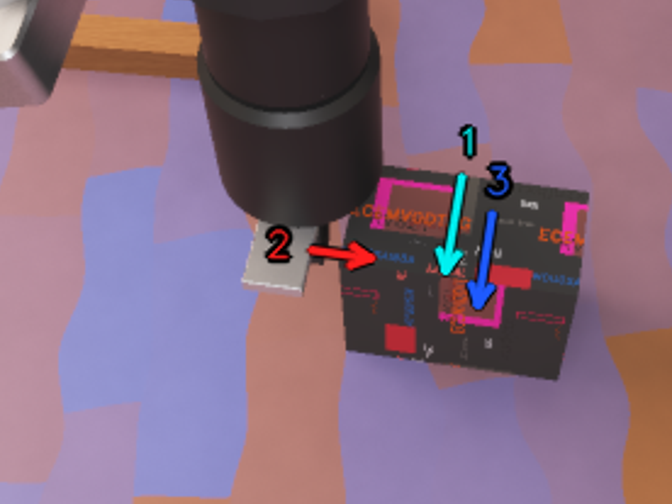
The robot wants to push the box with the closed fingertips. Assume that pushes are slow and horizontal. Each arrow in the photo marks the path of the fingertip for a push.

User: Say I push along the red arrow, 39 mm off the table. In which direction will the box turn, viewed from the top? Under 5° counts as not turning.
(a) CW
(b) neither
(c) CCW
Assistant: b
